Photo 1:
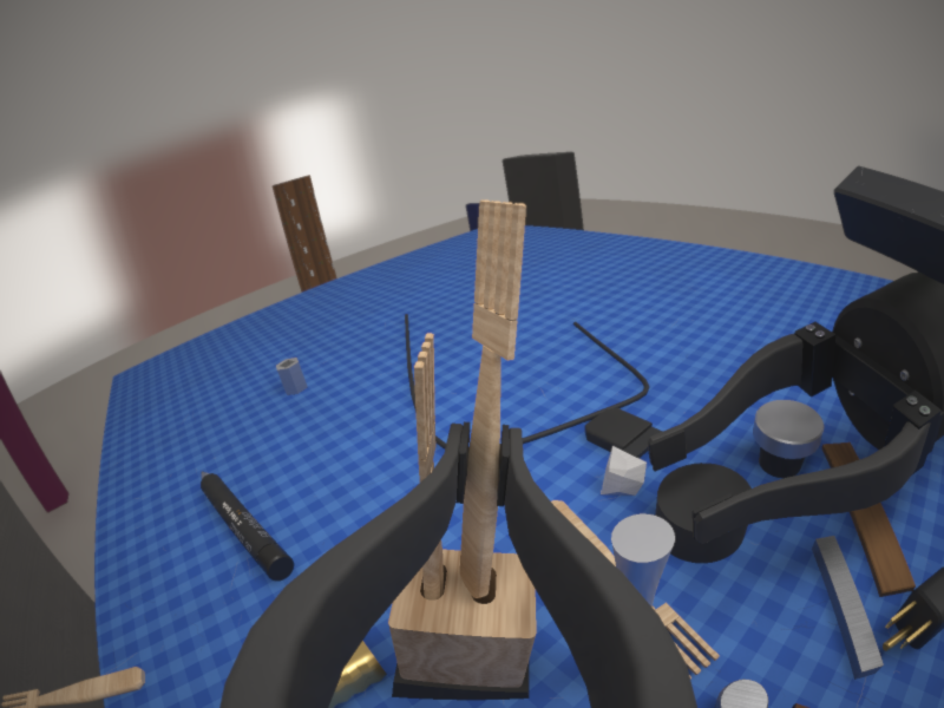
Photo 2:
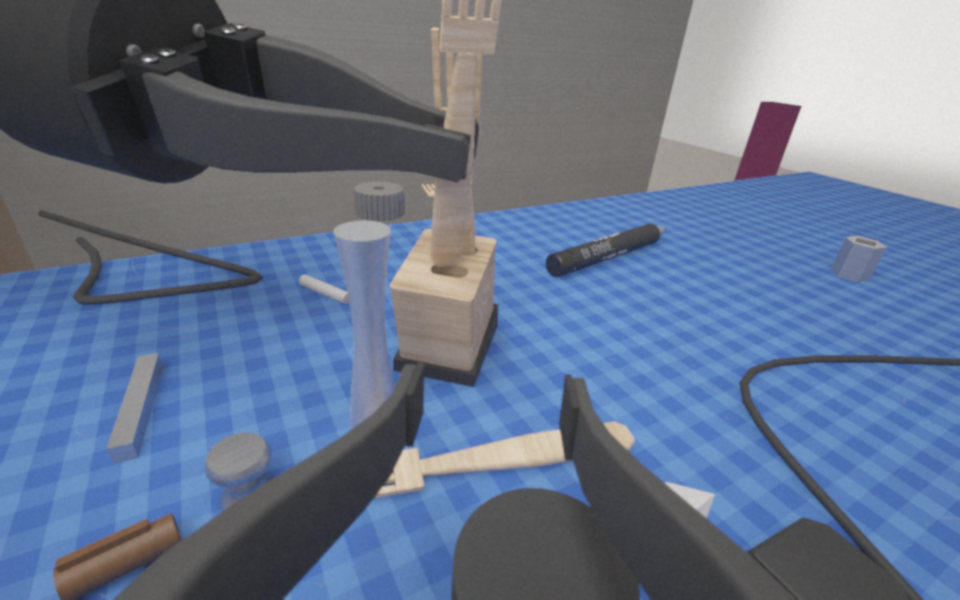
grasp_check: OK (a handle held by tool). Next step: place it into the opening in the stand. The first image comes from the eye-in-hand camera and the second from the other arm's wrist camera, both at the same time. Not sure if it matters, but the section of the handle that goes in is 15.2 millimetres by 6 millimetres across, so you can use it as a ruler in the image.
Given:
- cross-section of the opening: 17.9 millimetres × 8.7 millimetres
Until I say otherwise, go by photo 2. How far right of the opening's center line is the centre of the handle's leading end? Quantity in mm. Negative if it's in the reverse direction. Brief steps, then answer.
Leading end at (445, 263), opening at (449, 270)
Gap along the axis ≈ 0.6 mm
Pushed straight in, it lands at (445, 264)
Its miss has a component of 3.7 px left
Scale that way ≈ 2.15 px/mm
Offset = 3.7 / 2.15 = 1.7 mm
Answer: -1.7
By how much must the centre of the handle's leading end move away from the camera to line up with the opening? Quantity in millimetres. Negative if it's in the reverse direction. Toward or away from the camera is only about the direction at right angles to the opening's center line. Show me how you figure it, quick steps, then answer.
Photo 2: leading end at (445, 263), opening at (449, 270)
Photo 1: leading end at (473, 589), opening at (484, 584)
Let g be the gap along the axis, d the offset away from photo 2's camera, and s the offset to the right in photo 2
s ≈ -1.7 mm
In photo 2 it looks 3.3 mm out along the axis: 0.8 g + 0.6 d = 3.3
In photo 1 it looks -3.8 mm across the axis (right is positive): -0.95 d - 0.32 s = -3.8
Solving: g = 0.7 mm, d = 4.6 mm
Answer: -4.6
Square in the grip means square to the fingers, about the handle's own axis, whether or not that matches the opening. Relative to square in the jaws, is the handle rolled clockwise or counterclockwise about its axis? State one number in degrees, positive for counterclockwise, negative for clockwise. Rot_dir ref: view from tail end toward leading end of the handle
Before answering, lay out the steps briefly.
Across its leading end, its midline runs from (435, 264) to (454, 262)
Square in the fingers, that would run from (436, 261) to (454, 266)
So it's rolled about 32° counterclockwise
Answer: +32
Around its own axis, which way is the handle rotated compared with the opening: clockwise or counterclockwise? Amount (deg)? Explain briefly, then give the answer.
Across its leading end, its midline runs from (435, 264) to (454, 262)
Matched to the opening, that would run from (436, 261) to (454, 266)
So it's rolled about 32° counterclockwise
Answer: Counterclockwise, 32 degrees
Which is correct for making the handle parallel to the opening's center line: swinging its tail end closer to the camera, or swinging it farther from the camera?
Farther
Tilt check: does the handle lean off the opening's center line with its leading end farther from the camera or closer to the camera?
Farther
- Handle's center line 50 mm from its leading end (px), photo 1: (482, 479)
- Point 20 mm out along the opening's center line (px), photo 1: (486, 551)
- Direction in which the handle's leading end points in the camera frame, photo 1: [-0.05, 0.94, 0.34]
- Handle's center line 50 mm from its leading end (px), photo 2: (455, 166)
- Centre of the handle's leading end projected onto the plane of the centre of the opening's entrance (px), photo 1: (473, 590)
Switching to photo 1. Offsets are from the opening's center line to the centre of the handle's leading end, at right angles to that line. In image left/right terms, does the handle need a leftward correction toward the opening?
No
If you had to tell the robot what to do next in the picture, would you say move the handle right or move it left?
I'd say move it right.
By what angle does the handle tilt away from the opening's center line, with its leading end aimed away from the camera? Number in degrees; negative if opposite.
-7
